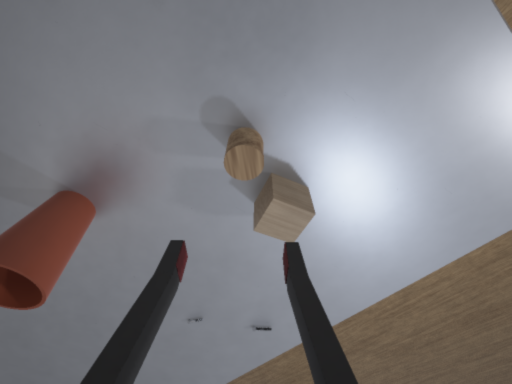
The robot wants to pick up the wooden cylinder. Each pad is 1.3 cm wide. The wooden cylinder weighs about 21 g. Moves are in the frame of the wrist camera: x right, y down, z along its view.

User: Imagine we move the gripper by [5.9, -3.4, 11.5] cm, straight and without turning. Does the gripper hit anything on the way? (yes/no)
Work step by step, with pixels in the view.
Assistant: Path of the gripper's tip: [235, 249] to [304, 188]
Height above the table: 13.8 cm to 2.4 cm
After 11.7 cm, a finger hits the cube at [271, 202].
Answer: yes
